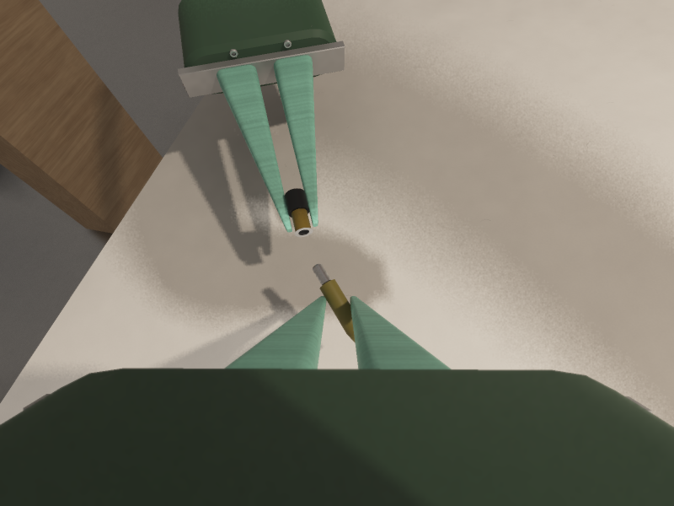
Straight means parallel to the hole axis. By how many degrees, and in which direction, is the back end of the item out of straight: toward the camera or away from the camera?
7.9°, away from the camera
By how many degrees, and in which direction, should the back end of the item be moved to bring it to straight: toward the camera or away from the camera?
7.9°, toward the camera
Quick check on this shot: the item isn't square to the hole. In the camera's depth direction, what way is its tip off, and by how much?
Toward the camera, 7.9°
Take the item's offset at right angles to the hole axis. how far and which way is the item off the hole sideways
2.2 mm right
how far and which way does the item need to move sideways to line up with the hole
2.2 mm left
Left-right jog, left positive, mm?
2.2 mm
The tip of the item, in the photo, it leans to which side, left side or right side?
left
